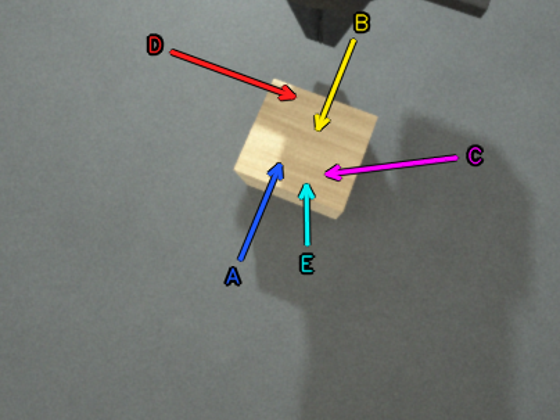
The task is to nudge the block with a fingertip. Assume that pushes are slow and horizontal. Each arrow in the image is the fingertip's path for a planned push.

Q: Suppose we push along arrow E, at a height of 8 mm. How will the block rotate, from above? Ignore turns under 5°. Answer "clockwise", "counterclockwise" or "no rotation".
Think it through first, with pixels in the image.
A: The push goes from (307, 244) to (306, 186).
In the image, it goes mostly up.
The center of mass is at (306, 153). Projected to the push's height, it's at (306, 158).
The push's line passes through the center of mass.
Pushing up, through the center of mass, slides it with almost no turn.
Answer: no rotation
